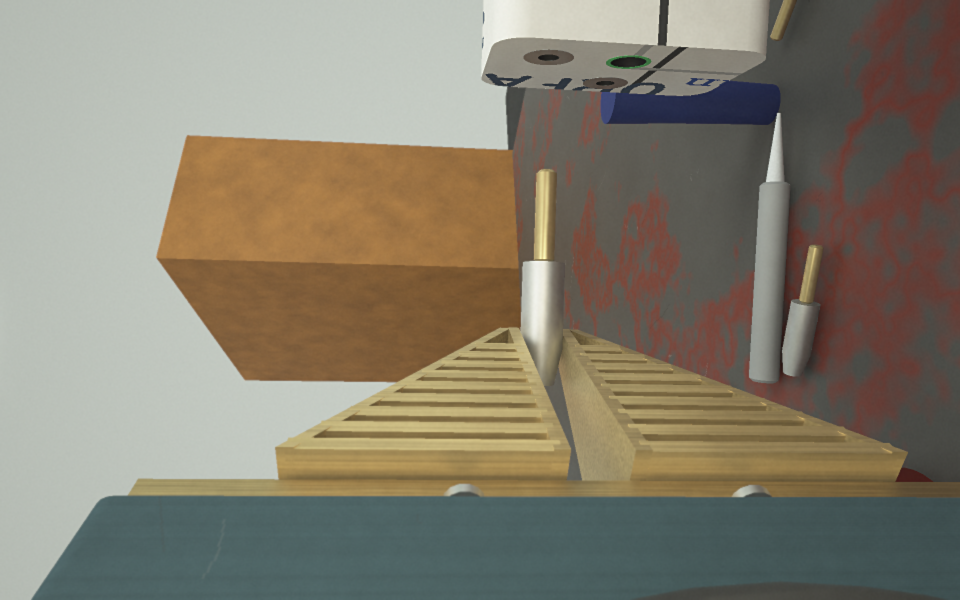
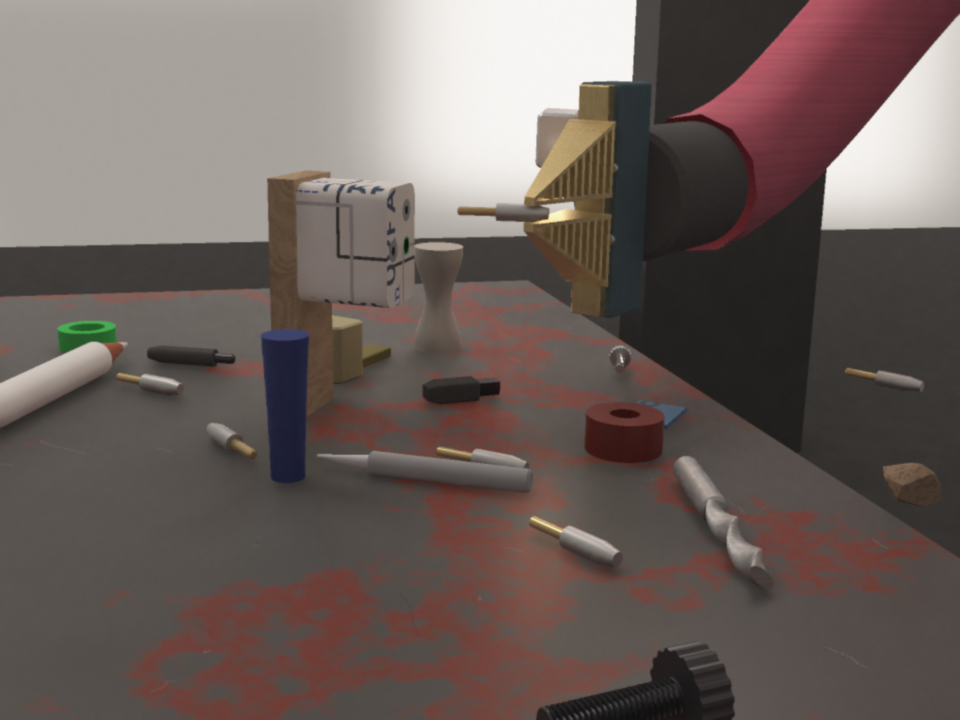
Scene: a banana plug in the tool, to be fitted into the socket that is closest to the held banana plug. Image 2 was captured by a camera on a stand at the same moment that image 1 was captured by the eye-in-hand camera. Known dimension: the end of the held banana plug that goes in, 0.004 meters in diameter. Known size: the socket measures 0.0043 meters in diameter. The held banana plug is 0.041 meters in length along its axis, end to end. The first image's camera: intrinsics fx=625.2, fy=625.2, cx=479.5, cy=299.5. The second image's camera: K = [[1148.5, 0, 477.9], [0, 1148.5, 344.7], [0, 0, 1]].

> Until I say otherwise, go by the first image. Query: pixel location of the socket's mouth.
[548, 57]
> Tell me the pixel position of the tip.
[546, 170]
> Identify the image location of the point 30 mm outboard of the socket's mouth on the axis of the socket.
[542, 208]
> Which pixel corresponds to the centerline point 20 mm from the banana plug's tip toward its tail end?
[543, 273]
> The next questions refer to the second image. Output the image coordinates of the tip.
[457, 210]
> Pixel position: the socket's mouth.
[406, 210]
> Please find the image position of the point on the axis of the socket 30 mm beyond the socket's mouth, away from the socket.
[469, 213]
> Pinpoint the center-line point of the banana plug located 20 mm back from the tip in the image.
[501, 212]
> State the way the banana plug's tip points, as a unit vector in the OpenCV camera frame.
[-0.98, -0.05, 0.18]
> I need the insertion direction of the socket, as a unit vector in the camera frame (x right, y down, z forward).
[-0.96, -0.09, 0.28]
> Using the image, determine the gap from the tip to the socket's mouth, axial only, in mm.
23.0
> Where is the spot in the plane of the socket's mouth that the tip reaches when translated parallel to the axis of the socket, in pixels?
[410, 207]
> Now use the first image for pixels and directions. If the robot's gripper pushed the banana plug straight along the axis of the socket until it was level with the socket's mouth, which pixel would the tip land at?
[551, 49]
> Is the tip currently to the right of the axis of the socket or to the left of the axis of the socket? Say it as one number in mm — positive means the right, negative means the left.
0.5
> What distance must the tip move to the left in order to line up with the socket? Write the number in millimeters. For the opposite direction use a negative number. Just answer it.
0.5
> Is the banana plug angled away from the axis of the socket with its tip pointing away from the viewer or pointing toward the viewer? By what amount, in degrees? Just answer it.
6° away
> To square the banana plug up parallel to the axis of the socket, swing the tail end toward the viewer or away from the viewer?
Away
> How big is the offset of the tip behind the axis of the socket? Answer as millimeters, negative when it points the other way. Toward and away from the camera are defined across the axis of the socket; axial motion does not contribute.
-5.1
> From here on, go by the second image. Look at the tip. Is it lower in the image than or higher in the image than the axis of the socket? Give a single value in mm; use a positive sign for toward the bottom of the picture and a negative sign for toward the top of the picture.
-1.1
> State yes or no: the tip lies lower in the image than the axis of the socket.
No
